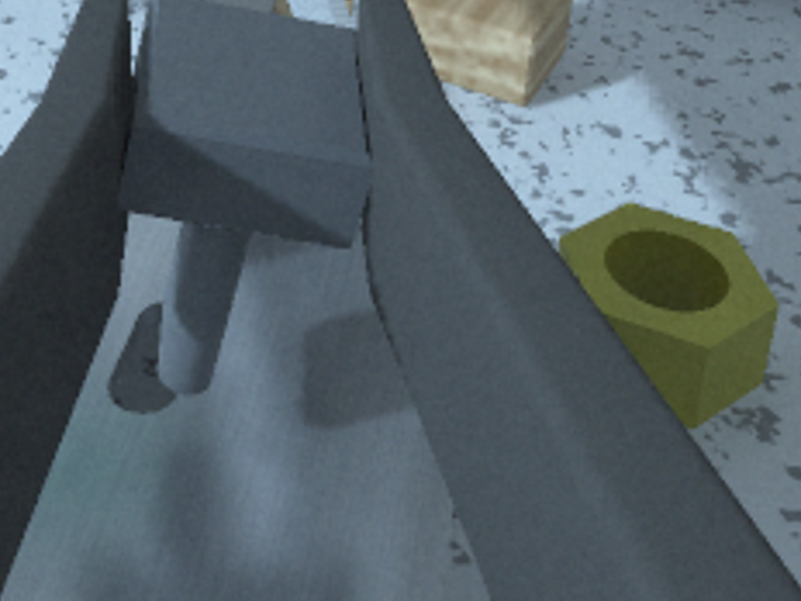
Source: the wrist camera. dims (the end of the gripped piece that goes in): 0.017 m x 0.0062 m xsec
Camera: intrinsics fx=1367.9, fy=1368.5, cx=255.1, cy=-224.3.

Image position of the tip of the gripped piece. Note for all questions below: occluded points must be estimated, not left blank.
(186, 340)

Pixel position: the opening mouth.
(156, 354)

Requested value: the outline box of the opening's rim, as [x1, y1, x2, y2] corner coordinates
[107, 300, 202, 413]

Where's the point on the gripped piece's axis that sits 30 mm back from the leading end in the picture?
(241, 128)

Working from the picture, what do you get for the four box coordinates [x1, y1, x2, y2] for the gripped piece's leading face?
[164, 290, 206, 394]

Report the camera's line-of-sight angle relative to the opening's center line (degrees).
47 degrees

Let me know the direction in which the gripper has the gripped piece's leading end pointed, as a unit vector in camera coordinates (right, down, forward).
[-0.21, 0.90, 0.37]

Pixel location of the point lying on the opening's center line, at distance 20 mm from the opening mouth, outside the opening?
(160, 219)

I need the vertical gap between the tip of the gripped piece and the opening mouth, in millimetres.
11.1 mm

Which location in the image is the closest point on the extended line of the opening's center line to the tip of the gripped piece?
(159, 280)

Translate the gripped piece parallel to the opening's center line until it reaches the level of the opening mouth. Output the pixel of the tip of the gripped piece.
(183, 416)

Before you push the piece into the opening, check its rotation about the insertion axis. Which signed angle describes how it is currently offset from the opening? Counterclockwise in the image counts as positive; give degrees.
+14°

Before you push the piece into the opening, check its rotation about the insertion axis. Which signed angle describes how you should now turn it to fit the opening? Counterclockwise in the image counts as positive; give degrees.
-14°

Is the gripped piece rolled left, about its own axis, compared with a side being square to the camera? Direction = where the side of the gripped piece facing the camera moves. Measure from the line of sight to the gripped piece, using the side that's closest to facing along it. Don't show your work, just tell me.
No

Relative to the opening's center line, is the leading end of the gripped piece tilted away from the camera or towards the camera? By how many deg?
Away, 3 degrees

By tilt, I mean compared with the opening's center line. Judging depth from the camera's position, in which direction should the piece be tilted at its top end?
Away from the camera's position

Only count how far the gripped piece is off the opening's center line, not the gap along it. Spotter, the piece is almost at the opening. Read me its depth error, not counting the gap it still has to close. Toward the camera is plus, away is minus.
+9.9 mm

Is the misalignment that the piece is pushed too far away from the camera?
No
